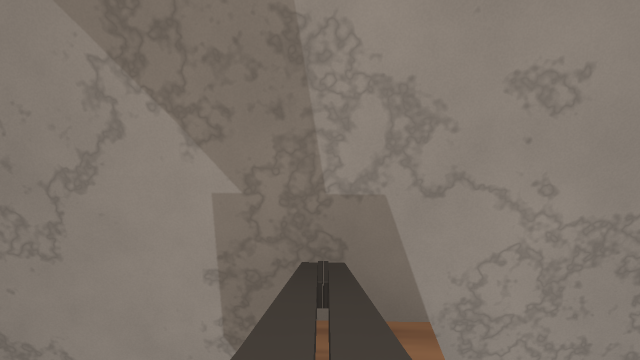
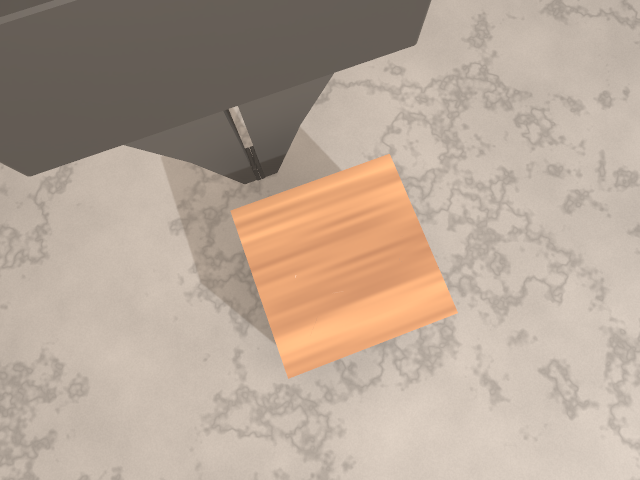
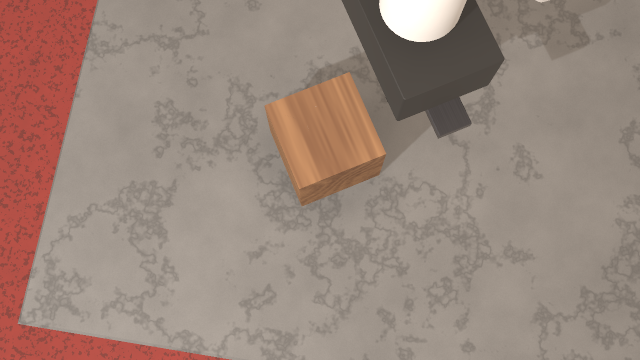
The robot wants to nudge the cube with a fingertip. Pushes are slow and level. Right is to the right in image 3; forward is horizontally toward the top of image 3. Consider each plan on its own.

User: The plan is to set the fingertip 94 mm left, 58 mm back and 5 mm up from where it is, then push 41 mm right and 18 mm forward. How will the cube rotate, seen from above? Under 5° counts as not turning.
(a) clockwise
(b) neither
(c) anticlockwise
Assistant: b

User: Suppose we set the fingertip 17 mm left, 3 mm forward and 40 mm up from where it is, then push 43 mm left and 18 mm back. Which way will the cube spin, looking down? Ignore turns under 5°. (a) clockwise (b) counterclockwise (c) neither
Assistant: b

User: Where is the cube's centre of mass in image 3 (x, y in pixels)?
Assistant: [324, 142]

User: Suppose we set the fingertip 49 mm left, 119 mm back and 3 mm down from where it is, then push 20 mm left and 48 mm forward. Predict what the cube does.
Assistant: It slides, and turns clockwise by about 25° (seen from above).

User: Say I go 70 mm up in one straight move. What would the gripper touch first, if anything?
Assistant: Nothing

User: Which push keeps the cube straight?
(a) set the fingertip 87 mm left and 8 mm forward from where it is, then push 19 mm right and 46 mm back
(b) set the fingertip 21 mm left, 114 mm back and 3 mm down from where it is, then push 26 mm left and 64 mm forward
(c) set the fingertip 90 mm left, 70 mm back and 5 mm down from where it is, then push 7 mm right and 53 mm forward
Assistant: (b)
